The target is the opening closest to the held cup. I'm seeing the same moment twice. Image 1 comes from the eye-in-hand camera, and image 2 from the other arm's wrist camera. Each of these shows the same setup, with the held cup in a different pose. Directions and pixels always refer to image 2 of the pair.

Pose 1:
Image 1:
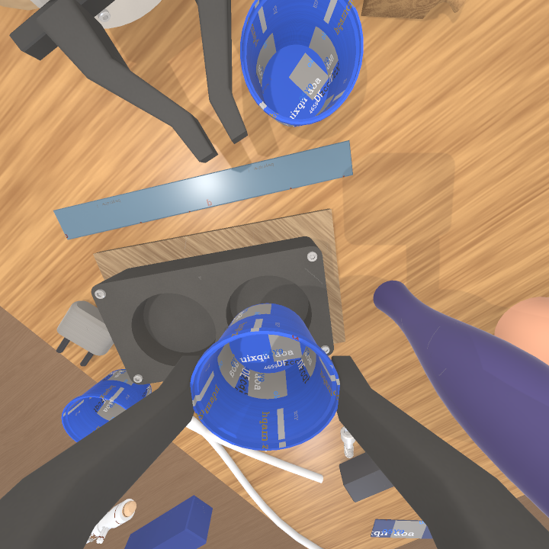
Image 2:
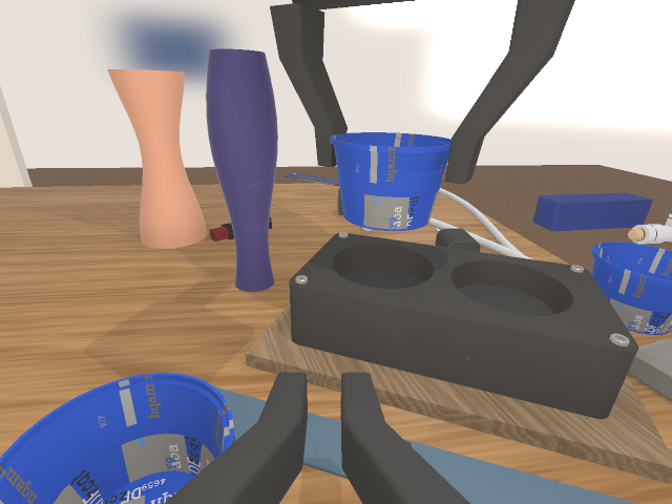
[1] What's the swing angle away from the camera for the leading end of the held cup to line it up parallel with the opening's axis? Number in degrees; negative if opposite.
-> 0
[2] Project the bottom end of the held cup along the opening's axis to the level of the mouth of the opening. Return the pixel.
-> (382, 263)

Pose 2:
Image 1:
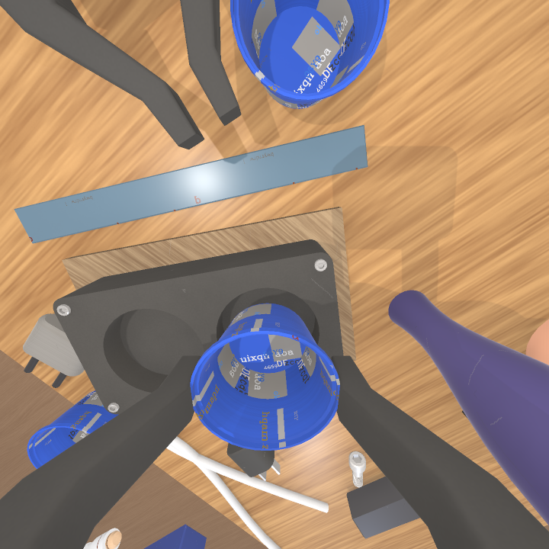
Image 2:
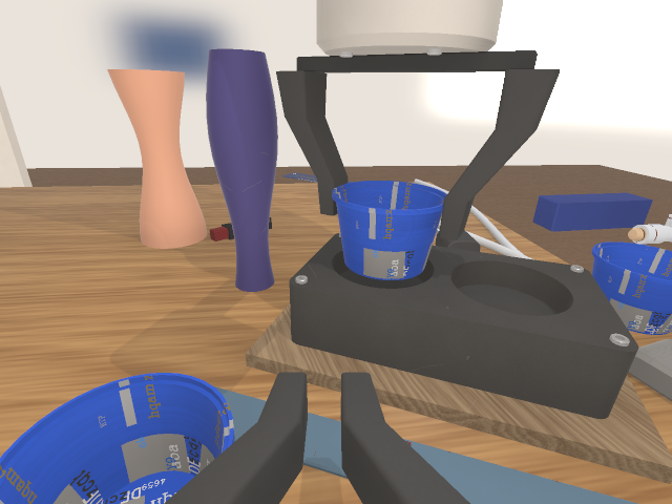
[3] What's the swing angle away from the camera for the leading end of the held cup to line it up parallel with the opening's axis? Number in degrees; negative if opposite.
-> 0
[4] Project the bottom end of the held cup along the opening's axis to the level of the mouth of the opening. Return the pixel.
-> (384, 261)

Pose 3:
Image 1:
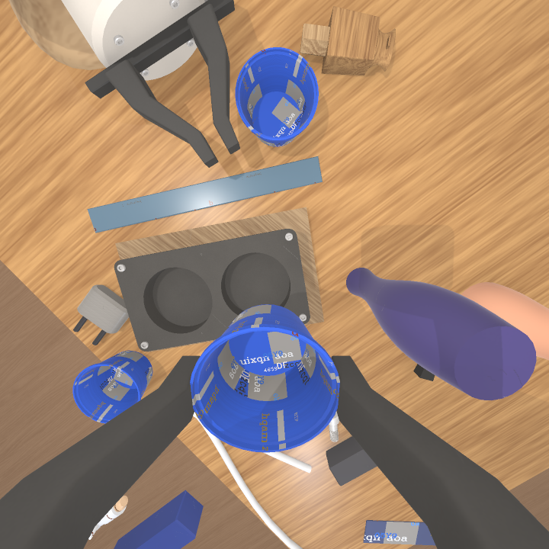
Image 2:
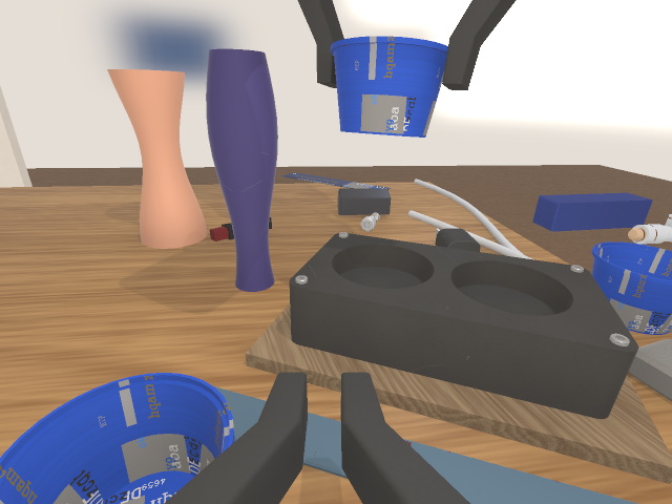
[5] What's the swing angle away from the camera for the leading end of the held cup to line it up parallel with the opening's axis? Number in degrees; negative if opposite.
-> 5
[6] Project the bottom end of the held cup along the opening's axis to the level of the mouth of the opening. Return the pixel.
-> (374, 250)

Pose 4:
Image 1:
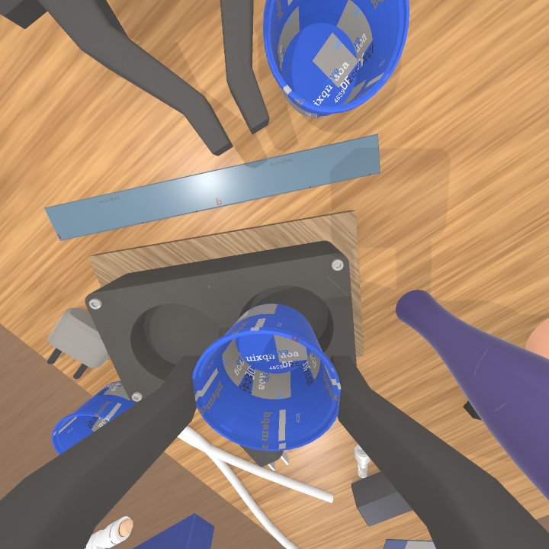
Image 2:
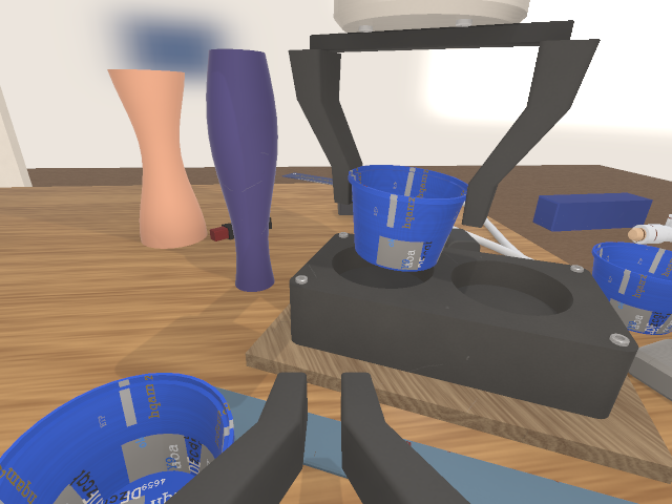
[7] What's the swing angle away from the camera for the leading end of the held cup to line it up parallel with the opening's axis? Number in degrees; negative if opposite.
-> -2
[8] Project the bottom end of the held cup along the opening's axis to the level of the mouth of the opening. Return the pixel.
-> (394, 266)

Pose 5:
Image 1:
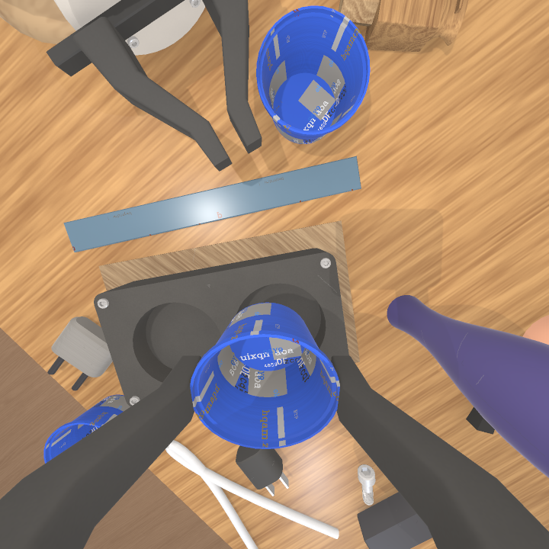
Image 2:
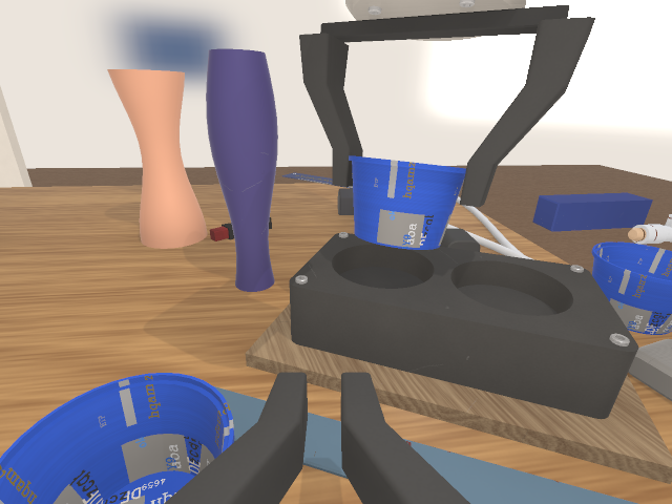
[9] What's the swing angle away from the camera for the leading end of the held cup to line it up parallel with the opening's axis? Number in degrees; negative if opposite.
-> 10
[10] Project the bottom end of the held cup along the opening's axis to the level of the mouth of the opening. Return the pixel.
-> (393, 267)

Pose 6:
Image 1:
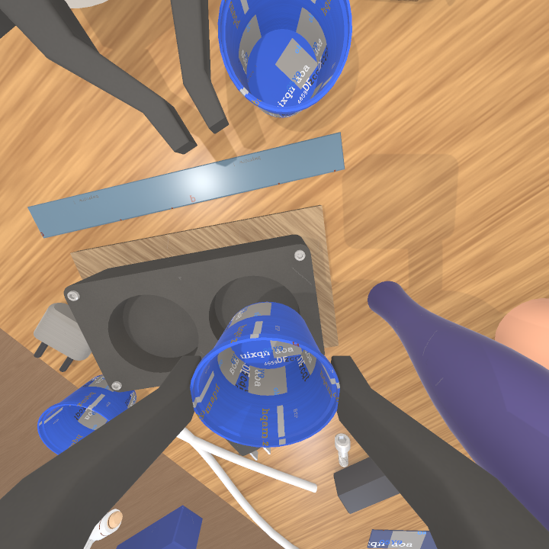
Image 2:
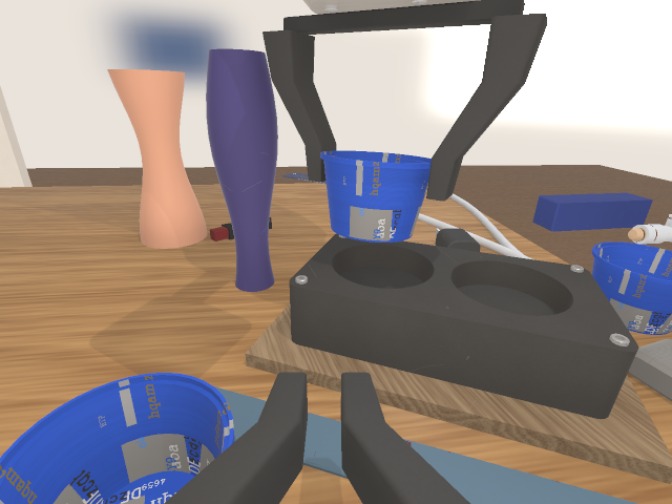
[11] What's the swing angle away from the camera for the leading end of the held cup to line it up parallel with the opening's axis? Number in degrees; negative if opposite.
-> 4
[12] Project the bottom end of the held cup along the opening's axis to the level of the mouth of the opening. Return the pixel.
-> (369, 259)
